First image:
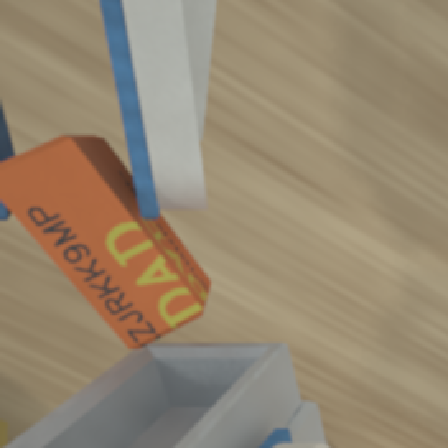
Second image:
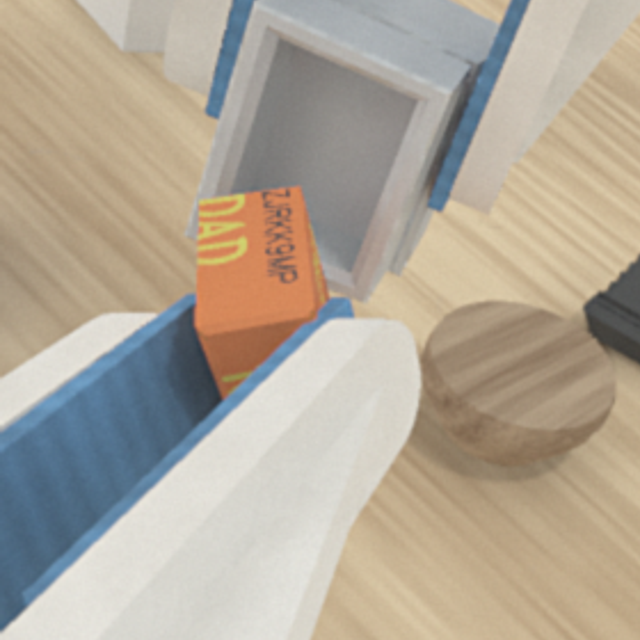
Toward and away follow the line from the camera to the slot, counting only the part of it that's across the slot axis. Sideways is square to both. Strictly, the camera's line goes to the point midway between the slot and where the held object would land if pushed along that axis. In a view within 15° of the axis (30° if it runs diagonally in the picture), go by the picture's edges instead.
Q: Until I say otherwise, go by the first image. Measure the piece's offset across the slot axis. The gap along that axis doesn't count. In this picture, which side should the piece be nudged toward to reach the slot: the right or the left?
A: It should be nudged toward the left.
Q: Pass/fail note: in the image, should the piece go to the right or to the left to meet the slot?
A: To the left
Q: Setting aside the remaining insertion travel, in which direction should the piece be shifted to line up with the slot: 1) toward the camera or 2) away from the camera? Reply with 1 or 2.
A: 1
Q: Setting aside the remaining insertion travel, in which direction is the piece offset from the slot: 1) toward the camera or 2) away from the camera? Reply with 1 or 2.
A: 2
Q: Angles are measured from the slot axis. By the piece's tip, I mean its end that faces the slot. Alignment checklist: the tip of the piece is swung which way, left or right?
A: right
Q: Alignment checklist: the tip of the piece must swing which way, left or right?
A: left
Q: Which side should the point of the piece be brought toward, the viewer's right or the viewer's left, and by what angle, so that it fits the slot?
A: The viewer's left, 19°
